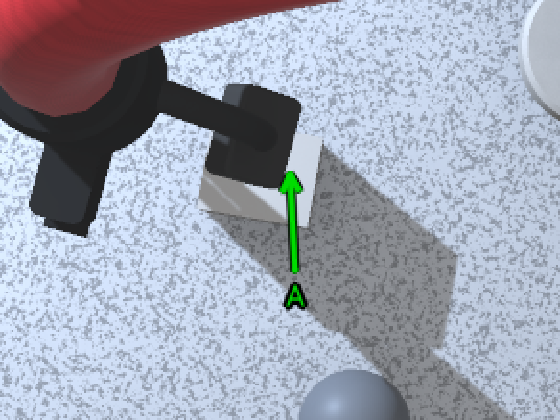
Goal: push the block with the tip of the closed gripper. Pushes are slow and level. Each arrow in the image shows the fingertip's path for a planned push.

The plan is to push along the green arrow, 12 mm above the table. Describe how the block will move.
It slides, and turns counterclockwise by about 40° (seen from above).
